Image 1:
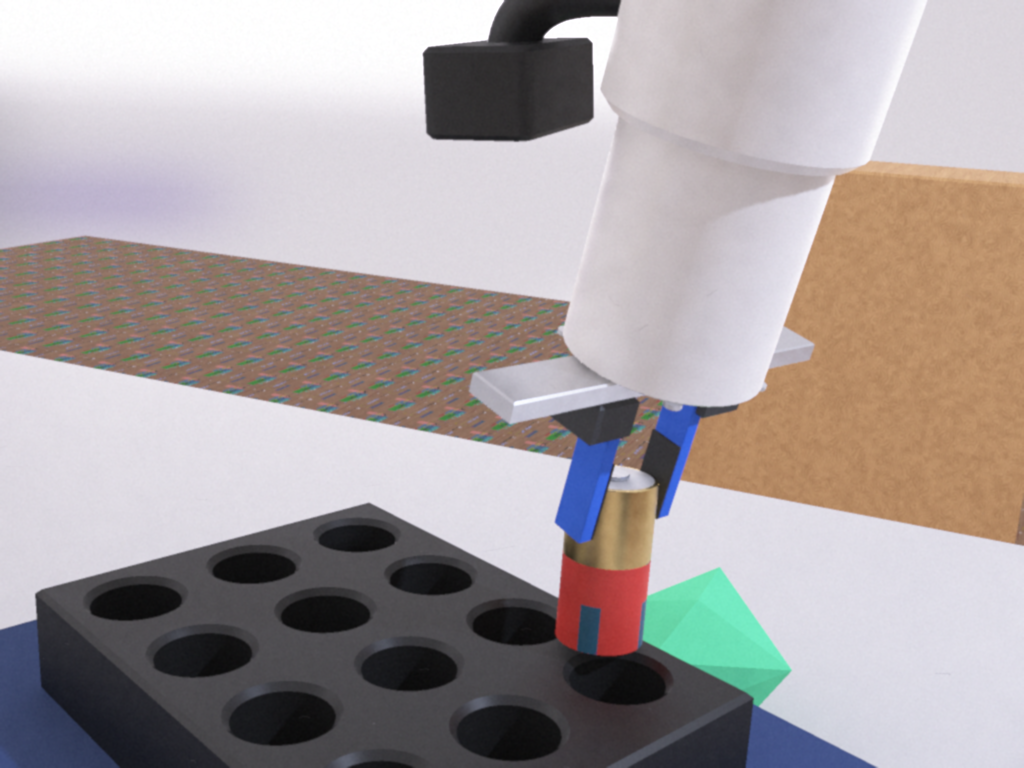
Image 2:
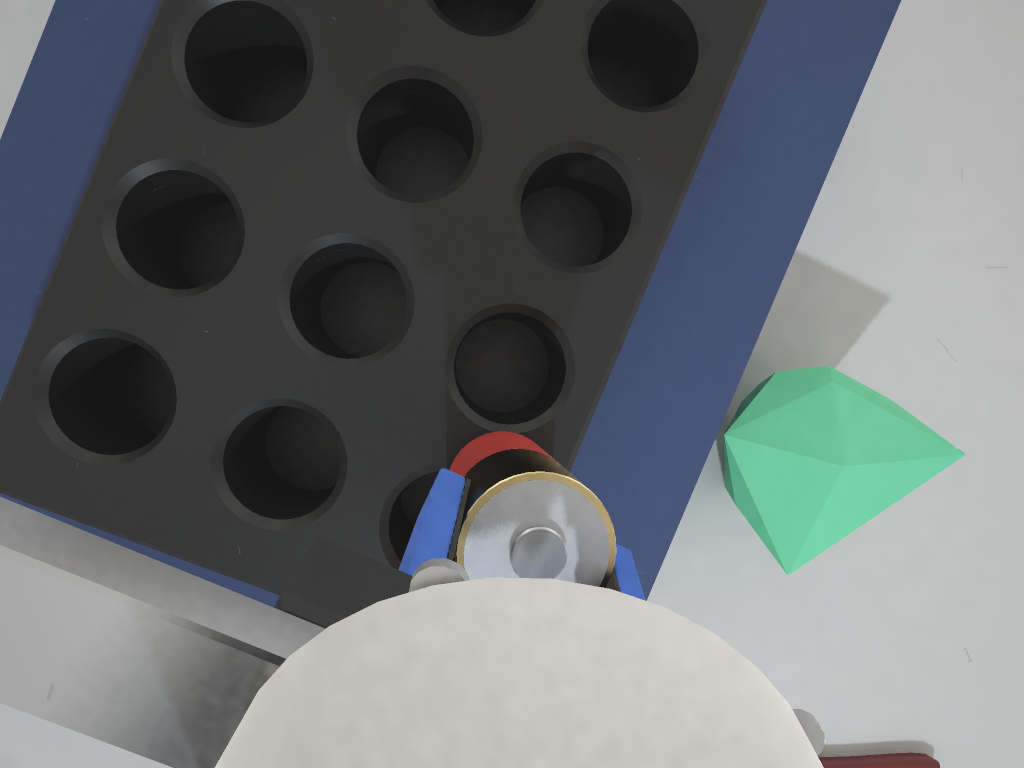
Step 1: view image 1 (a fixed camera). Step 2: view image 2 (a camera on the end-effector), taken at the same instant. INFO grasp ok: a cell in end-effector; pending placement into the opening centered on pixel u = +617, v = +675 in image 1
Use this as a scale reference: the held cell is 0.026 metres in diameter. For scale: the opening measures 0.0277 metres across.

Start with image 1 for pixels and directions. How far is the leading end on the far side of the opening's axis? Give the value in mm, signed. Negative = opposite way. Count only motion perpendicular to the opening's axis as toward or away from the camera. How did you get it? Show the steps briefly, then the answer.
Image 1: leading end at [598, 637], opening at [617, 675]
Image 2: leading end at [501, 485], opening at [444, 528]
Let g be the gap along the axis, d the offset away from image 1's camera, and s the offset to the right in image 1
s ≈ -6.4 mm
In image 1 it looks 10.5 mm out along the axis: 0.87 g + 0.49 d + 0.01 s = 10.5
In image 2 it looks 12.3 mm across the axis (right is positive): 0.91 d + 0.42 s = 12.3
Solving: g = 2.9 mm, d = 16.5 mm
Answer: 16.5

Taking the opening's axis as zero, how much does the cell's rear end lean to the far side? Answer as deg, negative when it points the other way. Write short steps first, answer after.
If it were straight, the cell would be seen about 63° from end-on
It's seen about 66° from end-on
Its rear end leans 66 - 63 = 3° to the far side, so its leading end points to the near side
Answer: 3

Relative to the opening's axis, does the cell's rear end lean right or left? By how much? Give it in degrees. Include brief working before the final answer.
Leading end at [598, 637]
50 mm back along its center line: [613, 477]
If it were straight, that would be at [610, 479]
The difference has a component of 2.9 px right
At about 3.49 px/mm, that's 2.9 / 3.49 = 0.8 mm
Its rear end leans asin(0.8 / 50) = 1° that way, so its leading end points left
Answer: 1° right

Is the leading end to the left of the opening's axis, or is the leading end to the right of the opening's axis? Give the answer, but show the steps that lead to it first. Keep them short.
Leading end at [598, 637], opening at [617, 675]
Gap along the axis ≈ 2.9 mm
Pushed straight in, it lands at [598, 646]
Its miss has a component of 22.0 px left
Scale that way ≈ 3.44 px/mm
Offset = 22.0 / 3.44 = 6.4 mm
Answer: left
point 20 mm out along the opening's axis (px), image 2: [441, 555]
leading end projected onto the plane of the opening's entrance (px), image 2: [500, 482]
